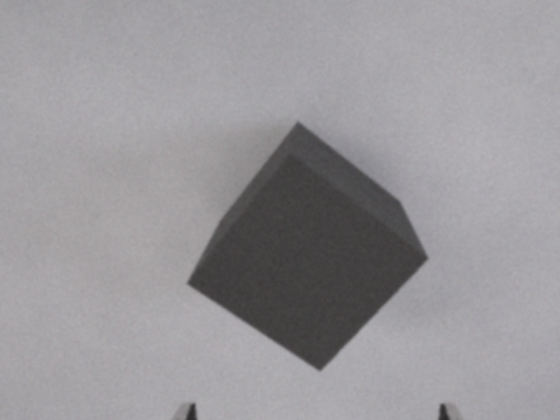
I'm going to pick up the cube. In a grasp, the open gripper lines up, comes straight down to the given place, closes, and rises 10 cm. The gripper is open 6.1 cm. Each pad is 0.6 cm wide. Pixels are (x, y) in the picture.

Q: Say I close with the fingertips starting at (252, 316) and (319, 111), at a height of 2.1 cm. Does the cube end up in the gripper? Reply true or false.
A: true
